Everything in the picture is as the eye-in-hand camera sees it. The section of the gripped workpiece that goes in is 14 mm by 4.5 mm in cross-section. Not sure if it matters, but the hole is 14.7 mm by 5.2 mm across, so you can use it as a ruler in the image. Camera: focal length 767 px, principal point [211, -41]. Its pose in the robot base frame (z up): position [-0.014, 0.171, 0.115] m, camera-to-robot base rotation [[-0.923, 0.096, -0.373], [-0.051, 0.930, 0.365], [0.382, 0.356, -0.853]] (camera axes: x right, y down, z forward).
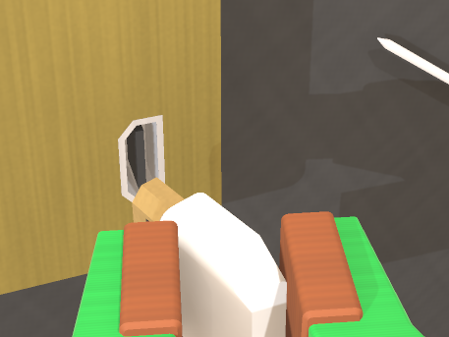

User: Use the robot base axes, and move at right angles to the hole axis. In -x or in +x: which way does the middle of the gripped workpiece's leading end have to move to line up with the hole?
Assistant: -x
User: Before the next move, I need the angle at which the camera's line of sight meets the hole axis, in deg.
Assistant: 39
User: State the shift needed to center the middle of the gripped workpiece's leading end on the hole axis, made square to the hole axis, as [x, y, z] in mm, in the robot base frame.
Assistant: [-2.1, -1.7, 0.2]
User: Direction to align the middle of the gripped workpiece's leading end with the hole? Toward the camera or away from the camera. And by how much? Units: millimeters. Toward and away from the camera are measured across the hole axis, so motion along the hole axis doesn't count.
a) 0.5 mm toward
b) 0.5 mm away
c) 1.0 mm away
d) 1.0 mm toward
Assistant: d
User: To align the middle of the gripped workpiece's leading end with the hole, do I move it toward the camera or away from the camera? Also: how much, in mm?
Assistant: 1.0 mm toward
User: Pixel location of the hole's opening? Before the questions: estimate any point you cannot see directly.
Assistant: [142, 163]
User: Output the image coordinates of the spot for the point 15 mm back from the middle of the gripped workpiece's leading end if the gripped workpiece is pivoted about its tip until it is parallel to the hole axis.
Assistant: [172, 299]
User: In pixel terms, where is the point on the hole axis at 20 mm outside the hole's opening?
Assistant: [175, 250]
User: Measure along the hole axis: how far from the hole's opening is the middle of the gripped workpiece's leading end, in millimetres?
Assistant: 11.6 mm
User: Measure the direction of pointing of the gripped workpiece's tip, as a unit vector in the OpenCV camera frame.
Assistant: [-0.64, -0.27, 0.72]
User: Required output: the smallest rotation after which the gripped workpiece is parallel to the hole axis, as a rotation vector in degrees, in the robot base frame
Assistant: [-3, 22, 0]
